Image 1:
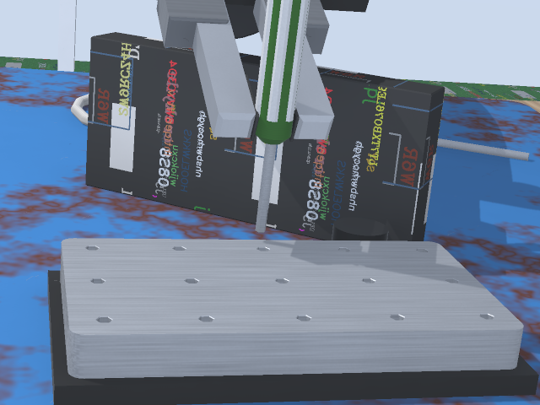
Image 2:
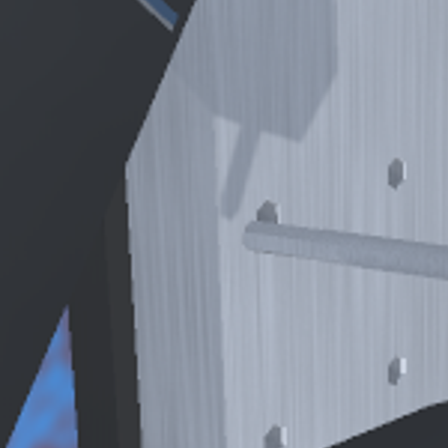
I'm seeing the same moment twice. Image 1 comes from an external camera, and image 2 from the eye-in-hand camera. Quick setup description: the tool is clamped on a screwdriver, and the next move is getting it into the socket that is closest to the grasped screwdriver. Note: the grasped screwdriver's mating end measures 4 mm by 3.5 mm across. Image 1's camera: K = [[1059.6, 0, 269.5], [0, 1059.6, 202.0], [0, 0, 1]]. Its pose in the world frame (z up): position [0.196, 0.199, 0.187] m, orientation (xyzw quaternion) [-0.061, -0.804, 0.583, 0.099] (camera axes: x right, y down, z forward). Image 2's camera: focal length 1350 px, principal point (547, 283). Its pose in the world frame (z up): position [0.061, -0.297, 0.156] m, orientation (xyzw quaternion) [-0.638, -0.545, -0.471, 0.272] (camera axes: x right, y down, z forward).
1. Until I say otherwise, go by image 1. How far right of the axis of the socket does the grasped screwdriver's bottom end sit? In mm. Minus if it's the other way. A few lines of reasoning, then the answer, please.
Tip at (260, 231), socket at (263, 249)
Gap along the axis ≈ 3.9 mm
Pushed straight in, it lands at (259, 240)
Its miss has a component of 4.6 px left
Scale that way ≈ 2.66 px/mm
Offset = 4.6 / 2.66 = 1.7 mm
Answer: -1.7
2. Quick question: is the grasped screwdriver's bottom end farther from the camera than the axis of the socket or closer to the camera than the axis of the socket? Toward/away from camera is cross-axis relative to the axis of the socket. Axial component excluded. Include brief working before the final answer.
Image 1: tip at (260, 231), socket at (263, 249)
Image 2: tip at (250, 235), socket at (268, 218)
Let g be the gap along the axis, d the offset away from image 1's camera, and s the offset to the right in image 1
s ≈ -1.7 mm
In image 1 it looks 6.7 mm out along the axis: 0.94 g + 0.34 d = 6.7
In image 2 it looks -1.8 mm out along the axis: 0.81 g - 0.59 d - 0.05 s = -1.8
Solving: g = 4.0 mm, d = 8.7 mm
Answer: farther
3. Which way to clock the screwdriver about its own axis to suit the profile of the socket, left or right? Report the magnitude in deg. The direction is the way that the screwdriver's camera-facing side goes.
Unclear from this view: probably between 35 deg left and 2 deg right. I'd look again from closer, or from another side.
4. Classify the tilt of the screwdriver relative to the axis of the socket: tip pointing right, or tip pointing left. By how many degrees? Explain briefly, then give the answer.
Tip at (260, 231)
50 mm back along its center line: (275, 106)
If it were straight, that would be at (271, 101)
The difference has a component of 4.1 px right
At about 2.76 px/mm, that's 4.1 / 2.76 = 1.5 mm
Its rear end leans asin(1.5 / 50) = 2° that way, so its tip points left
Answer: 2 deg left
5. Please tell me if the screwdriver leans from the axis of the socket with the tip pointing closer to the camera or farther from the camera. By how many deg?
6 deg farther
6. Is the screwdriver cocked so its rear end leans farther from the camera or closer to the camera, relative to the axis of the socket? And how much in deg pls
6 deg closer
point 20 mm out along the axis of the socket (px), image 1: (267, 197)
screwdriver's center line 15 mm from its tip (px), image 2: (360, 250)
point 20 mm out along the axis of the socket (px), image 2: (400, 241)
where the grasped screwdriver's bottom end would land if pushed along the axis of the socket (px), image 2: (224, 230)
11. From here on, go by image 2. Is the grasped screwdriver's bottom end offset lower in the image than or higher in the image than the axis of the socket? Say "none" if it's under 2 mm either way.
lower
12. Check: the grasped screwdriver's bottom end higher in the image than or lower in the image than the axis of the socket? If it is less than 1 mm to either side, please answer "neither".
lower
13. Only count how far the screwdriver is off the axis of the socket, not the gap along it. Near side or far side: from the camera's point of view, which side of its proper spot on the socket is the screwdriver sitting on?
Near side
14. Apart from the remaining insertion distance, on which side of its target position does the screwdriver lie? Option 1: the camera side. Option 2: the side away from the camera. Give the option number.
1
